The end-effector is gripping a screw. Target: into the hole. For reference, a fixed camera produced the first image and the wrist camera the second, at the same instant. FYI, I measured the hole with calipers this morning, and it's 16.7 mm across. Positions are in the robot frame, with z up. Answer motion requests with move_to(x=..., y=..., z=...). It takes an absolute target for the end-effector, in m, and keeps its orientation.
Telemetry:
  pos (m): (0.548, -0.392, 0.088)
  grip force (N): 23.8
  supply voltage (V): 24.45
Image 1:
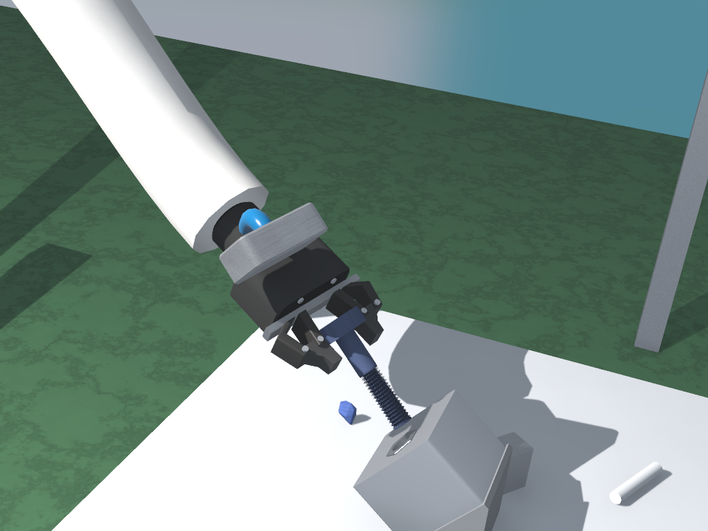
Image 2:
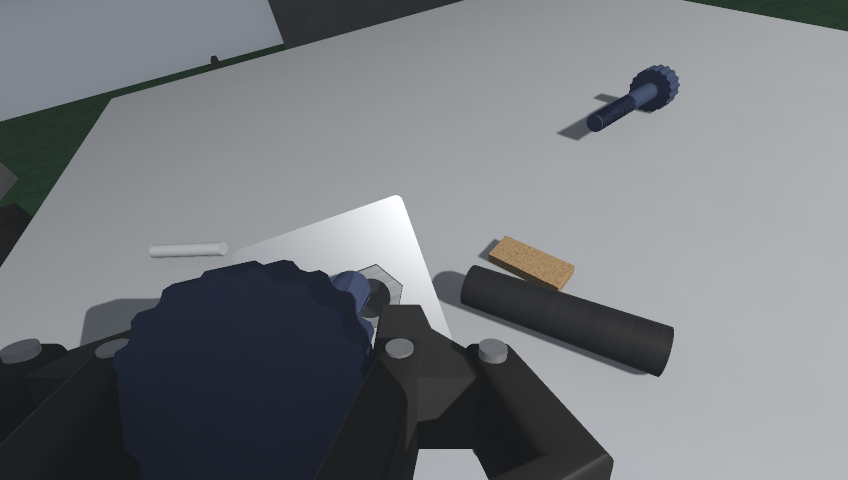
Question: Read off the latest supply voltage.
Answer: 24.45 V
